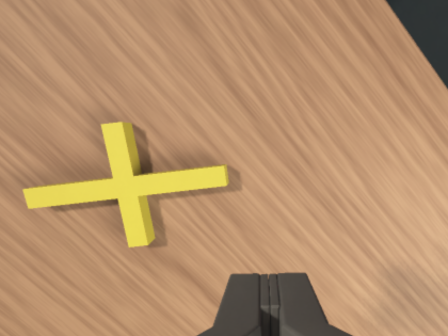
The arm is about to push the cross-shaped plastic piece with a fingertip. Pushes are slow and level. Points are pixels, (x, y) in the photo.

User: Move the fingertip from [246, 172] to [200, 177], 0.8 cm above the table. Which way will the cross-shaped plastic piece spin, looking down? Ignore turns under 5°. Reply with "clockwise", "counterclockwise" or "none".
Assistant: none
